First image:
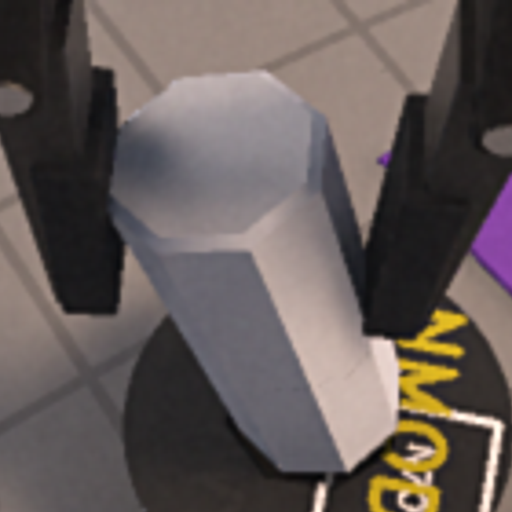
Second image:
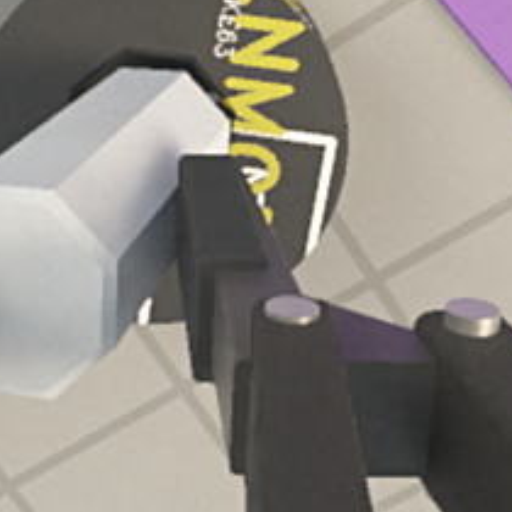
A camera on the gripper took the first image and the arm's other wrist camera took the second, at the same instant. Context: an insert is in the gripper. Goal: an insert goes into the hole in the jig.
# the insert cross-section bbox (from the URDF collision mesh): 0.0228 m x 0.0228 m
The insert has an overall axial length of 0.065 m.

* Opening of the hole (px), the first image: (314, 406)
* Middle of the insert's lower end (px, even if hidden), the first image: (320, 402)
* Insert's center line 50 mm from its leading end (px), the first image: (243, 226)
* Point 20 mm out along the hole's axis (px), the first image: (315, 352)
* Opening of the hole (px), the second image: (148, 132)
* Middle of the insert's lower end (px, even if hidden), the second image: (152, 145)
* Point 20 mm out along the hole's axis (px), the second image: (139, 171)
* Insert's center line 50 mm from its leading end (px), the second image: (50, 250)
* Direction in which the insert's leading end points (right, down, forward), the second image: [0.28, -0.30, 0.91]
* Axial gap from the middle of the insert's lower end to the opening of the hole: 3.9 mm
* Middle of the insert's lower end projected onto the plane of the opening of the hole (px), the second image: (154, 138)
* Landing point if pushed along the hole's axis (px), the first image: (320, 411)

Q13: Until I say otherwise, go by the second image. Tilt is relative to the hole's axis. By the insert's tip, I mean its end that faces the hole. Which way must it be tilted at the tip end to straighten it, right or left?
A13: left

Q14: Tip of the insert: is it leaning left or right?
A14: Right.
